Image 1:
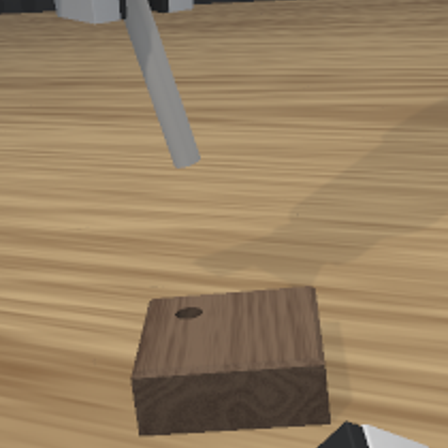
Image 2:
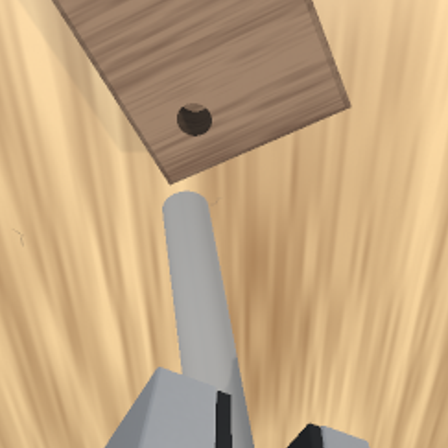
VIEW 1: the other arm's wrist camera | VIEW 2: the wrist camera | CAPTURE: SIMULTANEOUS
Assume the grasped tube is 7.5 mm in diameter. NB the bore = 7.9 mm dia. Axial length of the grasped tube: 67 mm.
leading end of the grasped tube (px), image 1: (187, 162)
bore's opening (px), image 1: (188, 313)
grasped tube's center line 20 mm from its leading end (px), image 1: (164, 94)
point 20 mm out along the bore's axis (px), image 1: (180, 247)
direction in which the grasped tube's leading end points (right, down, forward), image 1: [0.32, 0.91, 0.26]
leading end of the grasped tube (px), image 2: (185, 208)
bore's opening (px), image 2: (194, 119)
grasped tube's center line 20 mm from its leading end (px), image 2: (199, 300)
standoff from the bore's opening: 45.1 mm
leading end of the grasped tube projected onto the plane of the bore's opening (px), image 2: (189, 96)
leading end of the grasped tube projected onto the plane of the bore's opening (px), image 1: (207, 314)

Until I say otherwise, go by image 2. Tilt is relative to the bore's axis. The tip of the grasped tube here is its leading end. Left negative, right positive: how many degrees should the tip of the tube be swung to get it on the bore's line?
7°

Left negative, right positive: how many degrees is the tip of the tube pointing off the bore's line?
-7°

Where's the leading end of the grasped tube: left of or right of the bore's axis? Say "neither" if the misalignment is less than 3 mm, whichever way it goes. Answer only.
neither

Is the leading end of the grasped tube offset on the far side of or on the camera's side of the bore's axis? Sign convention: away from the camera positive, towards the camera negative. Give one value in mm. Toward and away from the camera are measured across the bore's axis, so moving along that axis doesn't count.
-5.4

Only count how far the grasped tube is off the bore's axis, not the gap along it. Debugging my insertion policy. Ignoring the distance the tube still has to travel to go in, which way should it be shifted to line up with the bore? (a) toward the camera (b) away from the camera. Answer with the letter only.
b

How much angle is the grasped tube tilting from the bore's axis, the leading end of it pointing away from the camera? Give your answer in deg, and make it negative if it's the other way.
-9

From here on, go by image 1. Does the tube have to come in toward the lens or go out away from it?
out
